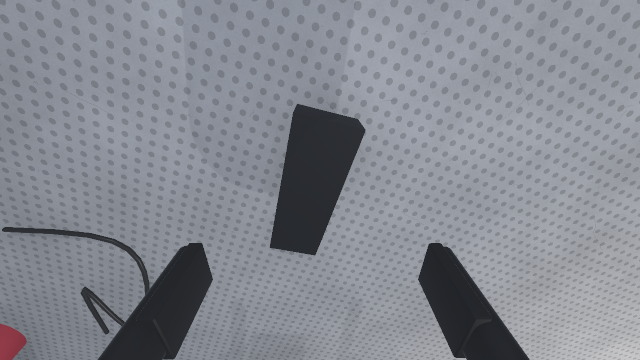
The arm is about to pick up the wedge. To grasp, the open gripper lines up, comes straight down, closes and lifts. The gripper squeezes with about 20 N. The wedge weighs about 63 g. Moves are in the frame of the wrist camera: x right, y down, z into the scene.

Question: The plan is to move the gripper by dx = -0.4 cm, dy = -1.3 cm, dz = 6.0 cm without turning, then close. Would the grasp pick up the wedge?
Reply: No

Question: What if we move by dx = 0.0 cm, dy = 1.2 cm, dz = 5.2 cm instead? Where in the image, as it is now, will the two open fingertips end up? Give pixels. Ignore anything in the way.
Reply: (245, 251) and (389, 251)

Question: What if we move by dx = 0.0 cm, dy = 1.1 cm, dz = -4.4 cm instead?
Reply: (129, 359) and (493, 357)

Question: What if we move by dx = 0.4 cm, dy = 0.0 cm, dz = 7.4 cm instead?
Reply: (259, 228) and (385, 228)
